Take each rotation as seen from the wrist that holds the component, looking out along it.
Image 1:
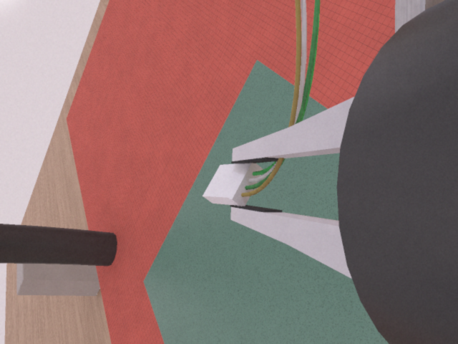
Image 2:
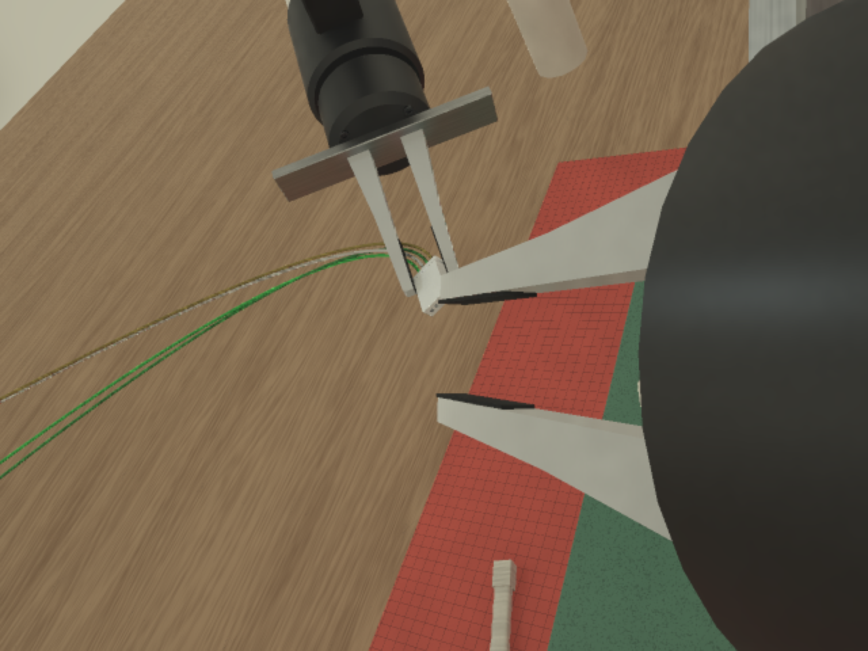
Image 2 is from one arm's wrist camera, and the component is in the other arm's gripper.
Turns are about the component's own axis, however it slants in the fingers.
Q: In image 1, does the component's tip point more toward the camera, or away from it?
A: away

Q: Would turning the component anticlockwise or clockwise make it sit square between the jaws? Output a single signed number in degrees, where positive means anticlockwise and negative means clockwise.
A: 32

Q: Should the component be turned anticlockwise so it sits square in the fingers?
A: yes
